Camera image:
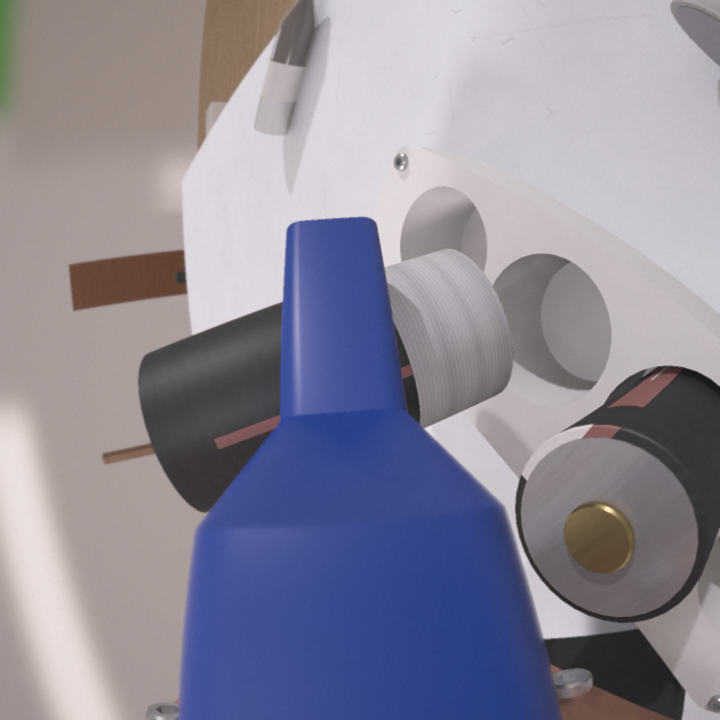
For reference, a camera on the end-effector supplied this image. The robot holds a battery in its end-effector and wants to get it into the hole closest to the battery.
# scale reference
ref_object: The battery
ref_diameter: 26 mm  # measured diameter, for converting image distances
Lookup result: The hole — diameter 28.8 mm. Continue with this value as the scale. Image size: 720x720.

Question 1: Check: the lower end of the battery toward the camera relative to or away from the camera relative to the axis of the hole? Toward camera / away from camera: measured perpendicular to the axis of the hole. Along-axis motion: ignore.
Away

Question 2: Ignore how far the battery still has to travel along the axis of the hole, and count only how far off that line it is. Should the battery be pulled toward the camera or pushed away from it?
pulled

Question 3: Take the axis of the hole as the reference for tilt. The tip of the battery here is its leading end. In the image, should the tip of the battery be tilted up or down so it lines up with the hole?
down

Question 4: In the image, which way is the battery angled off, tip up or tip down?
Tip up

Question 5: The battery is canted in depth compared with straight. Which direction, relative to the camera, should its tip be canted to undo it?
Away from the camera
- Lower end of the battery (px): (467, 323)
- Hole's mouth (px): (541, 331)
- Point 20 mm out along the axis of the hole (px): (472, 346)
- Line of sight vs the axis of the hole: 32 degrees

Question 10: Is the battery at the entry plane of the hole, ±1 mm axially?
No
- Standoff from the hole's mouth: 14.7 mm
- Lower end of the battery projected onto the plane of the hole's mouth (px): (516, 315)
